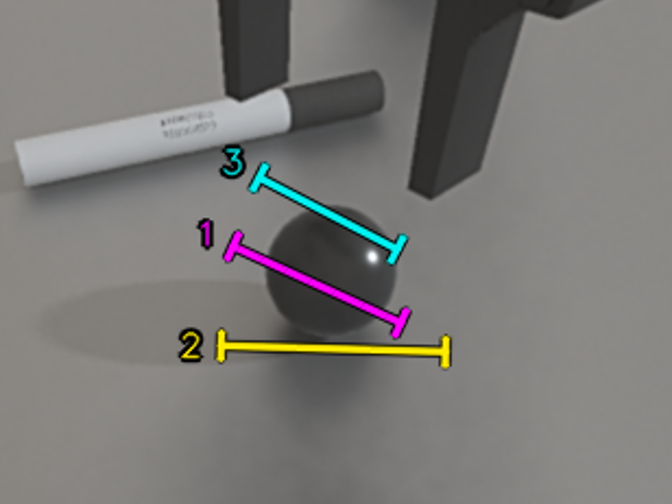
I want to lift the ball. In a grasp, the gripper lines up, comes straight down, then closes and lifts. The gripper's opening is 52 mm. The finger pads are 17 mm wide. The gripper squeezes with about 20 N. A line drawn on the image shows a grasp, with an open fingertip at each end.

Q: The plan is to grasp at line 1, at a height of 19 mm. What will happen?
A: It's held firmly, and lifts cleanly.
